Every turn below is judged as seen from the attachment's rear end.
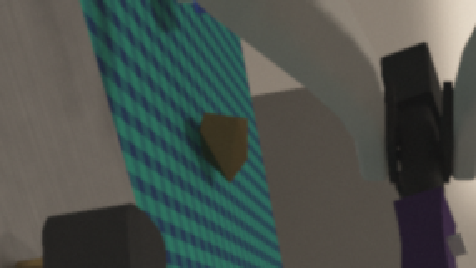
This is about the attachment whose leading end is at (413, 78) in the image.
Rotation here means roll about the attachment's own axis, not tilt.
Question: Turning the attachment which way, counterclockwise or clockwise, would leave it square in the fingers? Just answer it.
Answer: clockwise

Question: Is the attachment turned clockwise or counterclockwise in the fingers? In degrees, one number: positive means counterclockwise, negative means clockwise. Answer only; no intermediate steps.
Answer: +18
